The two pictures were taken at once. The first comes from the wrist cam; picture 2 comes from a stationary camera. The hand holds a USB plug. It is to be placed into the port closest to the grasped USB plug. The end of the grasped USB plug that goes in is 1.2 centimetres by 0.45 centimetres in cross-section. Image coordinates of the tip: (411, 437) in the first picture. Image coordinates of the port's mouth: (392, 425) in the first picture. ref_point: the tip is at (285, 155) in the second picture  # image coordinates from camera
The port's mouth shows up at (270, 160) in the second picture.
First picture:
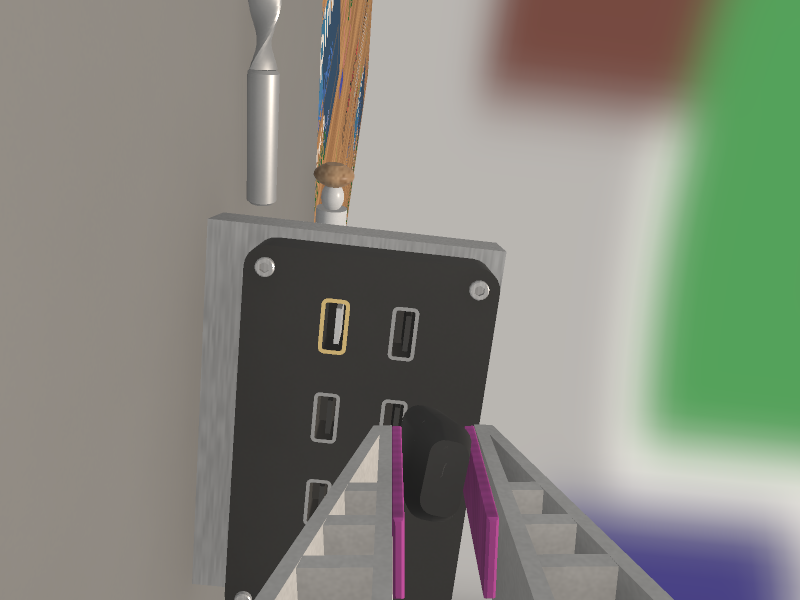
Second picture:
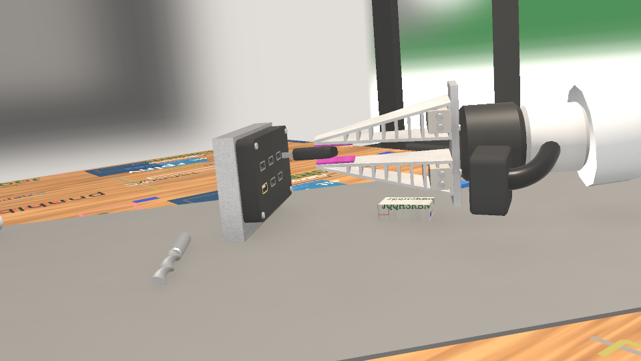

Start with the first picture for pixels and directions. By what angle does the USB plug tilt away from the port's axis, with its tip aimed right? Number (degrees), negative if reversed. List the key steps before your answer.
Tip at (411, 437)
30 mm back along its center line: (431, 461)
If it were straight, that would be at (417, 505)
The difference has a component of 15.8 px right
At about 5.04 px/mm, that's 15.8 / 5.04 = 3.1 mm
Its back end leans asin(3.1 / 30) = 6° that way, so its tip points left
=> -6
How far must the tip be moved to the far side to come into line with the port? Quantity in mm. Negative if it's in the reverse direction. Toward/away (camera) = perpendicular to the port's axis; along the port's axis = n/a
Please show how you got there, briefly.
The first picture: tip at (411, 437), port at (392, 425)
The second picture: tip at (285, 155), port at (270, 160)
Let g be the gap along the axis, d the offset away from the first picture's camera, and s the offset to the right in the first picture
s ≈ 4.9 mm
In the first picture it looks 3.1 mm out along the axis: 0.42 g + 0.91 d - 0.03 s = 3.1
In the second picture it looks 12.1 mm out along the axis: 0.96 g + 0.25 d - 0.08 s = 12.1
Solving: g = 13.7 mm, d = -2.8 mm
=> 2.8
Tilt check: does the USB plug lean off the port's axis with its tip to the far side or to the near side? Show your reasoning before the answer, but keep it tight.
Tip at (411, 437)
30 mm back along its center line: (431, 461)
If it were straight, that would be at (417, 505)
The difference has a component of 39.1 px to the near side
At about 4.54 px/mm, that's 39.1 / 4.54 = 8.6 mm
Its back end leans asin(8.6 / 30) = 17° that way, so its tip points to the far side
=> Far side
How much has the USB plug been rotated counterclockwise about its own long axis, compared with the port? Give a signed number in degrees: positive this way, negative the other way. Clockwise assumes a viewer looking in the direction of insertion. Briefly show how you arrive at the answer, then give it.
Across its tip, its midline runs from (406, 461) to (417, 413)
Matched to the port, that would run from (409, 462) to (414, 412)
So it's rolled about 7° clockwise
=> -7
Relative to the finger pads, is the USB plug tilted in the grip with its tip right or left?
Left
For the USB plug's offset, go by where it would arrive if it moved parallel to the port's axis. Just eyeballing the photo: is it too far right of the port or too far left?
It's too far right.
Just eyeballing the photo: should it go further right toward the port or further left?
It should go further left.
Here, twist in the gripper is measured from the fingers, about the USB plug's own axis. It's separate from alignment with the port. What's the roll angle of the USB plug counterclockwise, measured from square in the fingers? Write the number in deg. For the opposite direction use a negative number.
-13
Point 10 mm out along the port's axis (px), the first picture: (392, 442)
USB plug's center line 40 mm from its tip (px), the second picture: (328, 152)
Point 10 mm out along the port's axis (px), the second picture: (282, 159)
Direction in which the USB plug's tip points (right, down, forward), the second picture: [-0.88, 0.04, 0.48]
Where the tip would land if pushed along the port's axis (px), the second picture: (269, 156)
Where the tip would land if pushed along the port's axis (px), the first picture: (410, 414)
